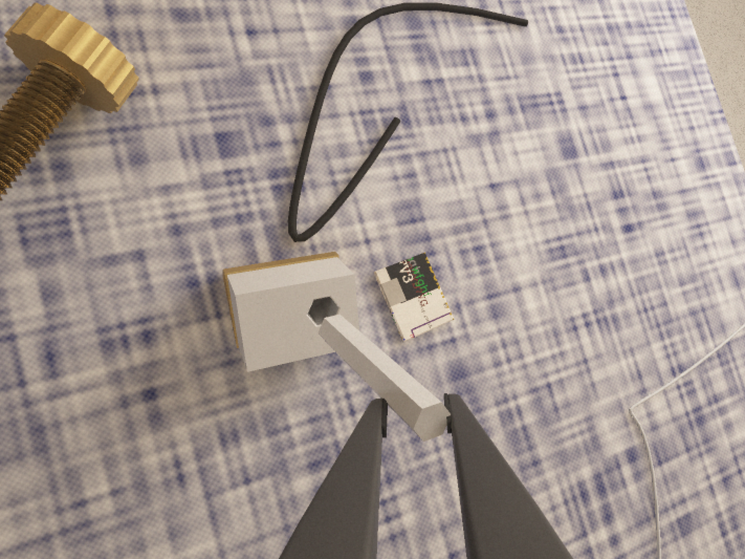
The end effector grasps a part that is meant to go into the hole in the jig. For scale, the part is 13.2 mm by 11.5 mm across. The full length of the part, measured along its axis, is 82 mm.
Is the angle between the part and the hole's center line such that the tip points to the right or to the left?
Left

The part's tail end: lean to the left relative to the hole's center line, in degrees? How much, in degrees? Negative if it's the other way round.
-6

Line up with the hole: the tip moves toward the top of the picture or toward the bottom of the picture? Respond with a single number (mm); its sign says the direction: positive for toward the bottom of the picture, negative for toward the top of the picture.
2

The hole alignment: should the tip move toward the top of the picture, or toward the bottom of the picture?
Down

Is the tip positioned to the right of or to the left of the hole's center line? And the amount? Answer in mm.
2 mm left

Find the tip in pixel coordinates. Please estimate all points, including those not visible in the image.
[333, 328]

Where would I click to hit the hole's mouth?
[323, 311]

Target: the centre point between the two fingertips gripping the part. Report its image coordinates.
[415, 400]

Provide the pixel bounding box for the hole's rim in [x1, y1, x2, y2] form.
[308, 297, 338, 325]

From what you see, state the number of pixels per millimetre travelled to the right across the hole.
2.2

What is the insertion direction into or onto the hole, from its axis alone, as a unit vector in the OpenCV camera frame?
[-0.44, -0.29, 0.85]

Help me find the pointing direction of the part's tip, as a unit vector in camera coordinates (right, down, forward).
[-0.53, -0.27, 0.81]

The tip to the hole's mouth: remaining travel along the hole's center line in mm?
25 mm

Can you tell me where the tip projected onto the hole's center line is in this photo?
[338, 331]

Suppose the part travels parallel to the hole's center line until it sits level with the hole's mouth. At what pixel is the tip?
[318, 308]

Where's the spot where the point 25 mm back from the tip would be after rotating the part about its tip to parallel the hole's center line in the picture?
[351, 353]
